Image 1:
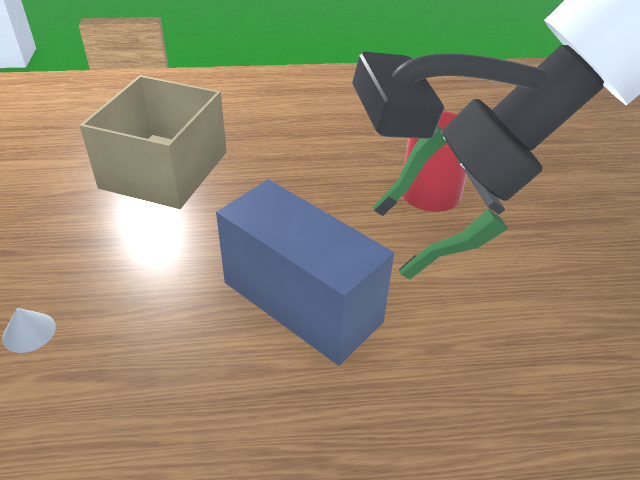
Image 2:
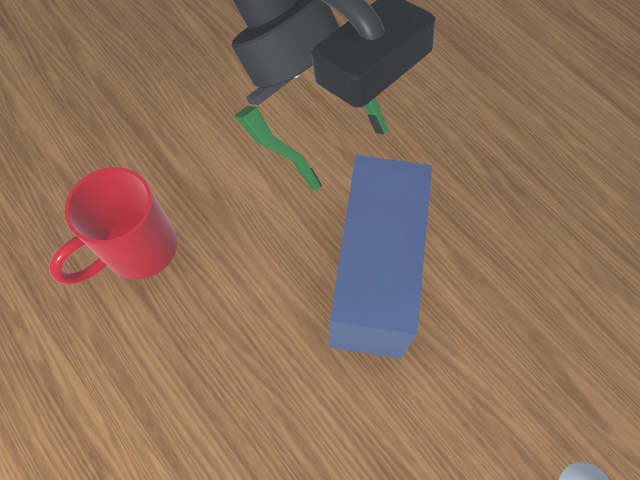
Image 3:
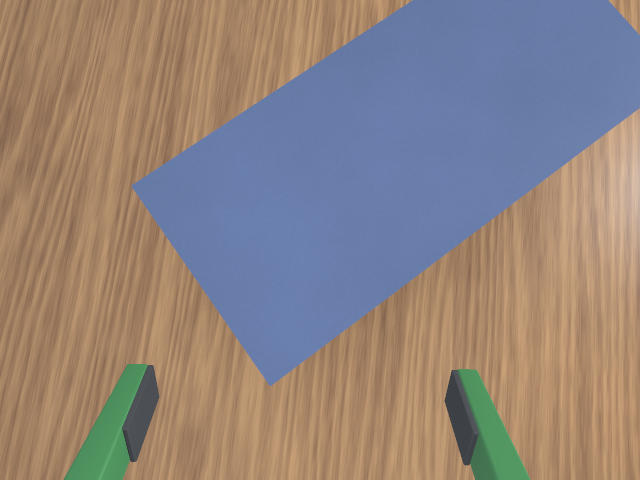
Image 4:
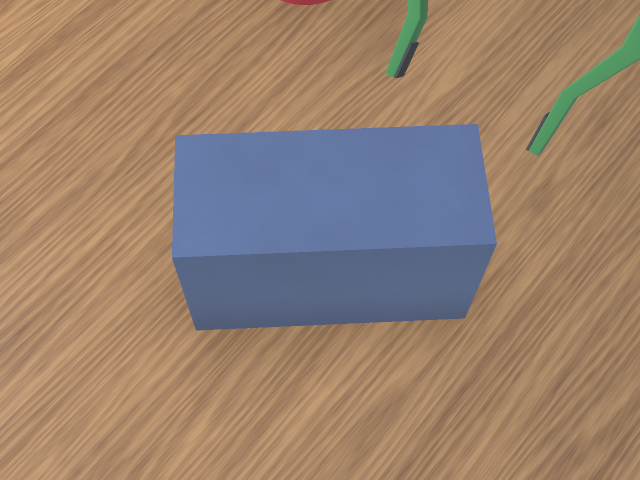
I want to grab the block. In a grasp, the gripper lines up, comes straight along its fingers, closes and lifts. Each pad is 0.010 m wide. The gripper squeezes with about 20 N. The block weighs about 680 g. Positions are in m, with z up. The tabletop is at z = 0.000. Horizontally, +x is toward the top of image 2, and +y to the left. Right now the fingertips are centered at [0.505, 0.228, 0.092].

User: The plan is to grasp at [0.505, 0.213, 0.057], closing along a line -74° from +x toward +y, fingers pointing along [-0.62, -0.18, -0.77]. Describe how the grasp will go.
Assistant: It slips out as the fingers close.
